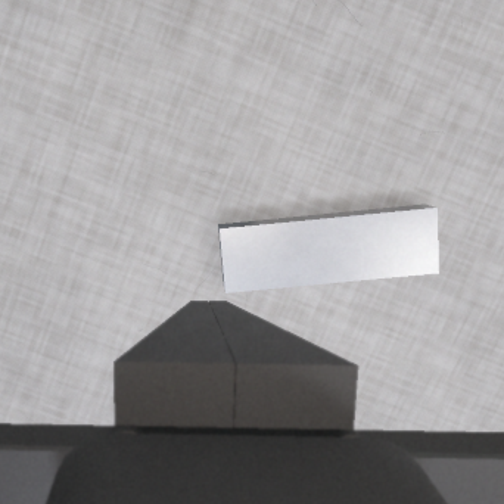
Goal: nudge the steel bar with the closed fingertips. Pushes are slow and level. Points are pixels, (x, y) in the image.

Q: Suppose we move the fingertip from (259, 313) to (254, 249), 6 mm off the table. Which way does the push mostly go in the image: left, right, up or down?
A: up

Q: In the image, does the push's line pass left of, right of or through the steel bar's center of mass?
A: Left of it

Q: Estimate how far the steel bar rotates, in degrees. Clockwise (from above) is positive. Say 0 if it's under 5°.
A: 23
